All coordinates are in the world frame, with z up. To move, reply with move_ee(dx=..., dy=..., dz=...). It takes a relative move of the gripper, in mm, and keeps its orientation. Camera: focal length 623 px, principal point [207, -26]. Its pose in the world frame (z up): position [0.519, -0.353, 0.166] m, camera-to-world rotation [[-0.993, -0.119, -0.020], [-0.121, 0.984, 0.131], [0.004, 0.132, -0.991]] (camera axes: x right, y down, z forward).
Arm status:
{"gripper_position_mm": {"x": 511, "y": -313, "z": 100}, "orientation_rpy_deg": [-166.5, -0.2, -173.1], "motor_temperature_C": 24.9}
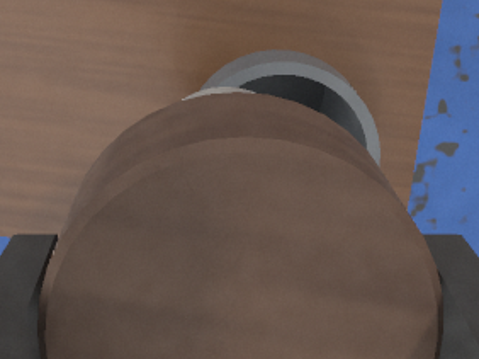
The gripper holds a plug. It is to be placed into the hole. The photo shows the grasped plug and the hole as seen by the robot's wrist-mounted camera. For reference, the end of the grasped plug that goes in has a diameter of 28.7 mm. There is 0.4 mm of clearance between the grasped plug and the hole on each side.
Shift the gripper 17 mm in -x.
move_ee(dx=-17, dy=0, dz=0)
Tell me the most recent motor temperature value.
24.9 C
